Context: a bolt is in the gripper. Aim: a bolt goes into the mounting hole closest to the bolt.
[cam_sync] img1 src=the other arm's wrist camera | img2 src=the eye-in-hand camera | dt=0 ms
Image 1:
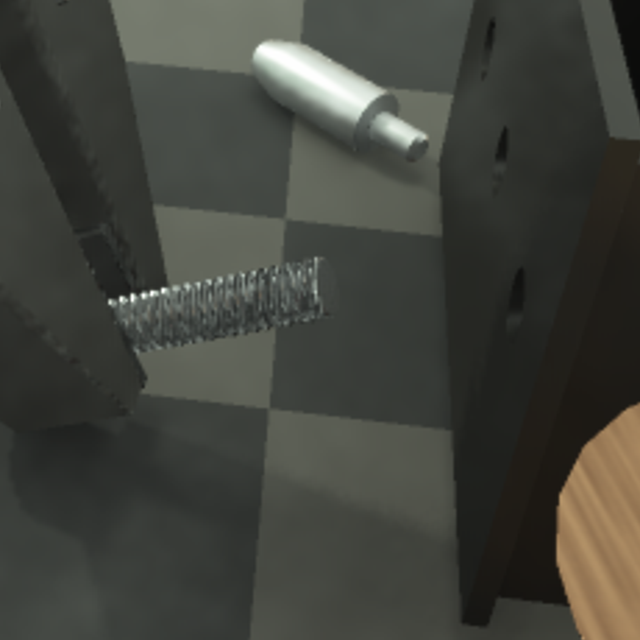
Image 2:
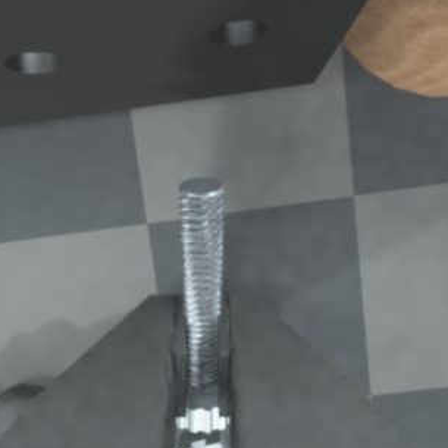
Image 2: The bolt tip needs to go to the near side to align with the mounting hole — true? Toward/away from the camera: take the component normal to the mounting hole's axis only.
Yes
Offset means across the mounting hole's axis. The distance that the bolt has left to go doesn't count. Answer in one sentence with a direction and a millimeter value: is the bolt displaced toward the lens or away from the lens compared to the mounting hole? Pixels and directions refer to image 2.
It is displaced 6.3 mm away from the lens.
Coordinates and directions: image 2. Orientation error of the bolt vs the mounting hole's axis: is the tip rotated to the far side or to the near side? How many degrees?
26.5 degrees to the near side
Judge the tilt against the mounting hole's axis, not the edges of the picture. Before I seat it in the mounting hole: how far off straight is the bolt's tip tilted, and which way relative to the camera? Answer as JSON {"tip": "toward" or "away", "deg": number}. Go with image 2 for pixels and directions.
{"tip": "toward", "deg": 26.5}
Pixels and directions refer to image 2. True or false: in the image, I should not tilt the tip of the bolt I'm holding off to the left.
False
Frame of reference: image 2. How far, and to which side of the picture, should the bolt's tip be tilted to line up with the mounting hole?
7.8° to the left
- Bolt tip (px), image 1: [328, 287]
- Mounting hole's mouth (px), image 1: [515, 306]
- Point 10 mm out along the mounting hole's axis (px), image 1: [428, 296]
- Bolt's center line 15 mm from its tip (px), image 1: [217, 308]
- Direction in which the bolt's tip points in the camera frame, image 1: [0.88, -0.14, -0.46]
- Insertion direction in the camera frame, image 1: [0.99, 0.12, -0.08]
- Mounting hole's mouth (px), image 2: [237, 33]
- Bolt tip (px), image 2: [201, 185]
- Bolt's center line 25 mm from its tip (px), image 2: [202, 303]
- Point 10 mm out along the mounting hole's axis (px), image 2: [245, 102]
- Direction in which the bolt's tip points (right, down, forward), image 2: [0.00, -0.82, -0.58]
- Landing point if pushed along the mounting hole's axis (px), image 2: [185, 56]
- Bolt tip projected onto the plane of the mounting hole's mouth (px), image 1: [499, 306]
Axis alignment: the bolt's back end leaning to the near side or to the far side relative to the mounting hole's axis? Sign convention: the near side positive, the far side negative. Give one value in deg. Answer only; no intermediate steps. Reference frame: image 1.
-22.2
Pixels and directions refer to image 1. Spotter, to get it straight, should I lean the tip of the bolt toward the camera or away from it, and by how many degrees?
Away from the camera, 22.2°
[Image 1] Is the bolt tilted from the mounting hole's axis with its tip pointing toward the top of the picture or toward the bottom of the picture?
Up
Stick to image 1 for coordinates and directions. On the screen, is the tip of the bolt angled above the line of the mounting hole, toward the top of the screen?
Yes
